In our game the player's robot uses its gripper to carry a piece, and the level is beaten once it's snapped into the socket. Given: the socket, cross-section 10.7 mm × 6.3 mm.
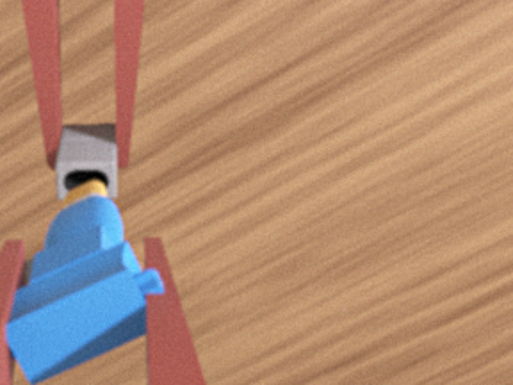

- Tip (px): (85, 195)
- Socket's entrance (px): (86, 181)
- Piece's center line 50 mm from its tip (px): (80, 302)
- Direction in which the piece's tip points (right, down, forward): [-0.06, -0.18, 0.98]
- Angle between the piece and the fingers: 9 deg
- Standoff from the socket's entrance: 11.7 mm
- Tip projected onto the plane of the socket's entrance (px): (87, 171)
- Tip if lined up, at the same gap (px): (83, 206)
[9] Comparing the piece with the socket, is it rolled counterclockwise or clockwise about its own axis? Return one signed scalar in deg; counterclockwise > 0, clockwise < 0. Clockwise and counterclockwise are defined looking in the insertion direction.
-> 24
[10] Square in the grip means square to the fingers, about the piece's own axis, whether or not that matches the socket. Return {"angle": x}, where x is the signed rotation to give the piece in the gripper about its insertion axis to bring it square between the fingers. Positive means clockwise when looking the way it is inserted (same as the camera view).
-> {"angle": 24}
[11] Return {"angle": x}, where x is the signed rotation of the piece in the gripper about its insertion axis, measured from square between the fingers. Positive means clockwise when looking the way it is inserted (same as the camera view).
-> {"angle": -24}
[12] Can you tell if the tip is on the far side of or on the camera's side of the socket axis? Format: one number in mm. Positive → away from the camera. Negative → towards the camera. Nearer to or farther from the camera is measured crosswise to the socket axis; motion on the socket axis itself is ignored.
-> -2.6
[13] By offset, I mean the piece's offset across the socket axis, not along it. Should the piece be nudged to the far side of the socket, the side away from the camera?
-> Yes
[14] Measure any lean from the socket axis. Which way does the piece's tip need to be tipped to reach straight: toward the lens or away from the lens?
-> Toward the lens, by 8°.
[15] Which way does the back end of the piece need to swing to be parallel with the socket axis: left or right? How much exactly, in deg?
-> Left, 1 deg
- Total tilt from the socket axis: 8 deg
